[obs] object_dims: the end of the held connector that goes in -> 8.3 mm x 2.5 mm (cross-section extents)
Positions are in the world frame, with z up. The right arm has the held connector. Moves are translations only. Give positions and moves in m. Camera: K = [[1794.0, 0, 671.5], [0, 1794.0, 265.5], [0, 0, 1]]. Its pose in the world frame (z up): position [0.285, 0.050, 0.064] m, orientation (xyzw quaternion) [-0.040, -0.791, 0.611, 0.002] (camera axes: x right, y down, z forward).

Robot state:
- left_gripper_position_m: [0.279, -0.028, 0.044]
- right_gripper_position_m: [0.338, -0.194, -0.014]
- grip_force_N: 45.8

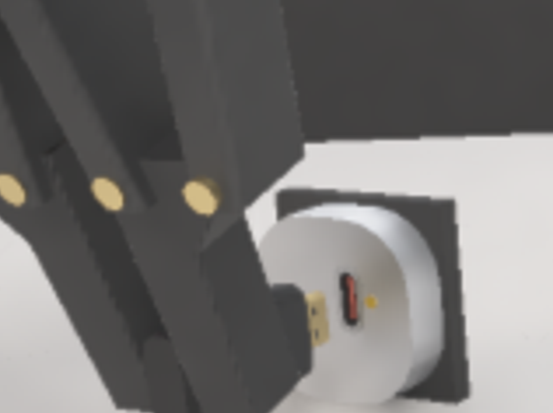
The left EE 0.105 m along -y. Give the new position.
[0.279, -0.133, 0.044]
